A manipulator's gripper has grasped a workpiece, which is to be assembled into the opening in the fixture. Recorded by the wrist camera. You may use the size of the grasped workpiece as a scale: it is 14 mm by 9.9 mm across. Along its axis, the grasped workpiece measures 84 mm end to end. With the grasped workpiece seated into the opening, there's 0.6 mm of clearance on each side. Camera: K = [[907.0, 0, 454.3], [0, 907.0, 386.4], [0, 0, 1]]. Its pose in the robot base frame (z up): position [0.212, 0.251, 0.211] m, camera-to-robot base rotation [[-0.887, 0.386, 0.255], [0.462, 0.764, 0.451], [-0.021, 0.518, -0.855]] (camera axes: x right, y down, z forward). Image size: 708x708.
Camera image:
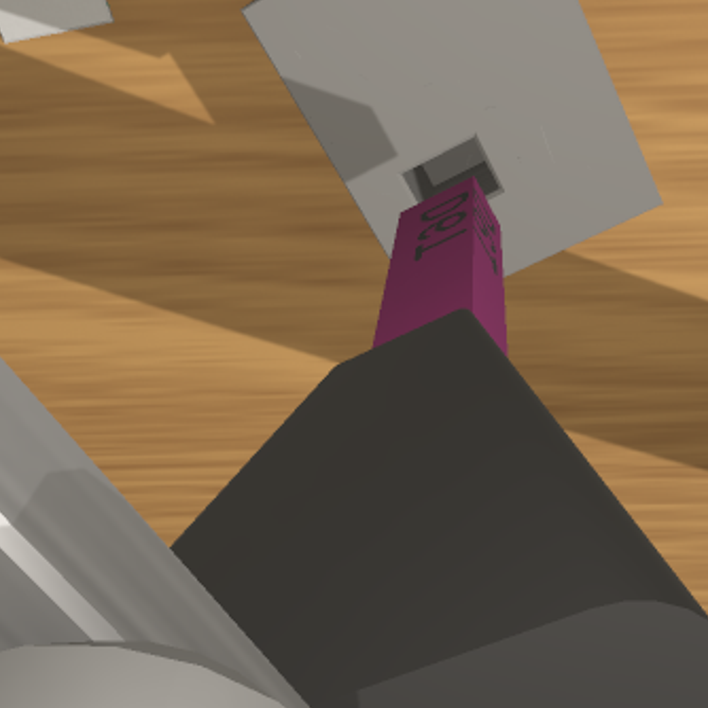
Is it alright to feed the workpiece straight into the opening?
Yes. It's lined up and straight, so guide it straight in.

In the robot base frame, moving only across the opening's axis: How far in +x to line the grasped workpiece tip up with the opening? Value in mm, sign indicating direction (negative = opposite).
0

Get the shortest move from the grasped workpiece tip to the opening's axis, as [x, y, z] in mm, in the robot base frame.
[0.5, -0.1, 0.0]

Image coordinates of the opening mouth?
(450, 182)

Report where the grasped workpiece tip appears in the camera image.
(450, 218)

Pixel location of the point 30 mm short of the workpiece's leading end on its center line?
(444, 295)

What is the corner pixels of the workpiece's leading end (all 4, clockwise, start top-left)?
(400, 212), (474, 175), (500, 225), (428, 260)

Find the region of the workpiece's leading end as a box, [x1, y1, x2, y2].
[400, 175, 500, 260]

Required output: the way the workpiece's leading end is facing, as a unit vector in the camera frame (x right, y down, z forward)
[0.02, -0.52, 0.85]

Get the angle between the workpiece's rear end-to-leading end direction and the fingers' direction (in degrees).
0°

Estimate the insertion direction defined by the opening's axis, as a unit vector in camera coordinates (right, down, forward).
[0.02, -0.52, 0.86]

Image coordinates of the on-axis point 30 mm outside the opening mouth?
(446, 244)

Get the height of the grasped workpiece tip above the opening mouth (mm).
19 mm

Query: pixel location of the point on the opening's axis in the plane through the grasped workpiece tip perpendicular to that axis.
(447, 219)

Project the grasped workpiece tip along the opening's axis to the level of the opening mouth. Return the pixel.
(453, 182)
